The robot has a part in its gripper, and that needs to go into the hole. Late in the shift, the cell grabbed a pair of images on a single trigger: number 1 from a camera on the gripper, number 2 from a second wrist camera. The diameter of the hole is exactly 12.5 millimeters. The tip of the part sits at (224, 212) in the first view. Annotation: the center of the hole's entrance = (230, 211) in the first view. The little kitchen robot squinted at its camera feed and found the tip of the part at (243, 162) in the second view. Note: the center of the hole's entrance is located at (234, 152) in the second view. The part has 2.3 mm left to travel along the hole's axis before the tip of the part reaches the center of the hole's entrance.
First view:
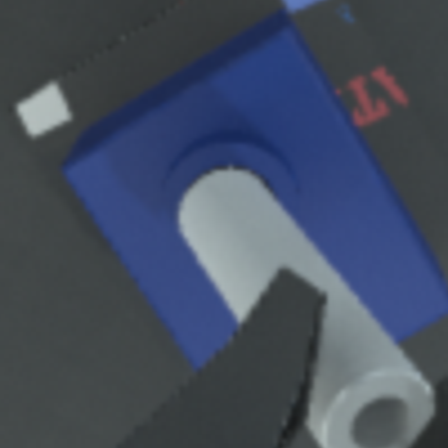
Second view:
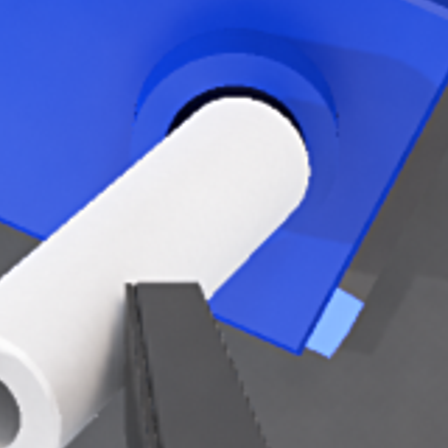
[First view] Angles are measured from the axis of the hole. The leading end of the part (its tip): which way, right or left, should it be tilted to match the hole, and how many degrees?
Right, 19°
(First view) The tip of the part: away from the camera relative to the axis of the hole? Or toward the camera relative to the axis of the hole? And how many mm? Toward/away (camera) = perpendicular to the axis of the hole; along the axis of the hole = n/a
0 mm
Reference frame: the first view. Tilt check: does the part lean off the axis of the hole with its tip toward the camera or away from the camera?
Toward
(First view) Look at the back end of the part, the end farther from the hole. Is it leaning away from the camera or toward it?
Away
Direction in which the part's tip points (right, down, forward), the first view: [-0.36, -0.40, 0.84]
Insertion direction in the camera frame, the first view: [-0.05, -0.26, 0.97]
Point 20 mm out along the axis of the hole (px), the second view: (232, 234)
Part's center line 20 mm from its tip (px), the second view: (153, 247)
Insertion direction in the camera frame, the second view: [0.11, -0.33, 0.94]
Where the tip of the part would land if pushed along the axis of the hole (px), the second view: (243, 154)
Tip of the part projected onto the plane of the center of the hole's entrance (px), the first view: (225, 207)
